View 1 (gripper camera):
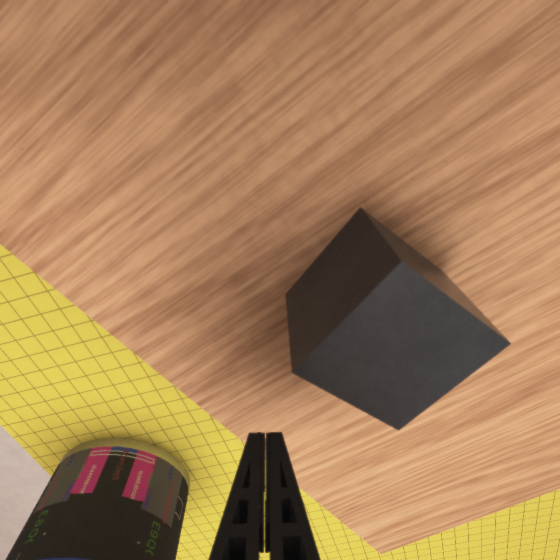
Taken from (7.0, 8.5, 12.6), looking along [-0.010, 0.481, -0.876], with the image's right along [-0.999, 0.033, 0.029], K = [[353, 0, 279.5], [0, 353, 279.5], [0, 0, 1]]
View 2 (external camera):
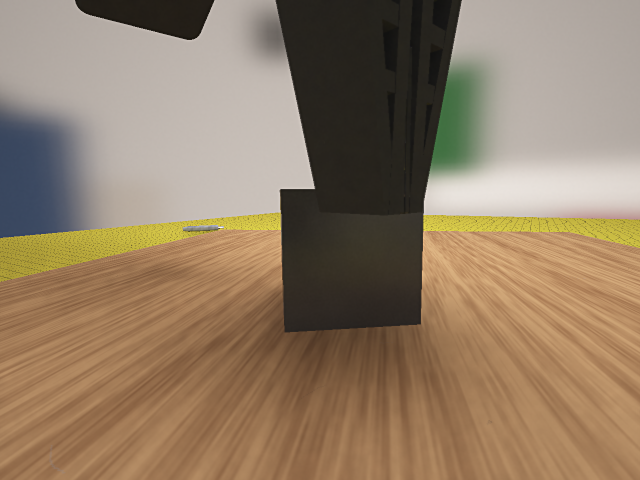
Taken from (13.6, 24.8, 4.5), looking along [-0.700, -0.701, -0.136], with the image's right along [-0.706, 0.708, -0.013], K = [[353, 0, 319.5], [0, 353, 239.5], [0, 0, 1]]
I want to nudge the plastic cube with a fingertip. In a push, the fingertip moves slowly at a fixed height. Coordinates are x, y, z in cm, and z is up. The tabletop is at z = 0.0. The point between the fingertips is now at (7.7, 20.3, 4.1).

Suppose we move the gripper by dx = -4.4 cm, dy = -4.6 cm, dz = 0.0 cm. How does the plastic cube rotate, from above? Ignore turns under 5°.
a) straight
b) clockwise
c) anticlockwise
a

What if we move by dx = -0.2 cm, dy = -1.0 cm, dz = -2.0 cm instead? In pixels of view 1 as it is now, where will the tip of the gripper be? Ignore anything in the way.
(270, 386)

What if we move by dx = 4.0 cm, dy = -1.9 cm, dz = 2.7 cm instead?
(118, 495)

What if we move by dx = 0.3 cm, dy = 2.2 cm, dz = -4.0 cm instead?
(261, 405)

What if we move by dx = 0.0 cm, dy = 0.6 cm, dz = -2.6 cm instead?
(267, 405)
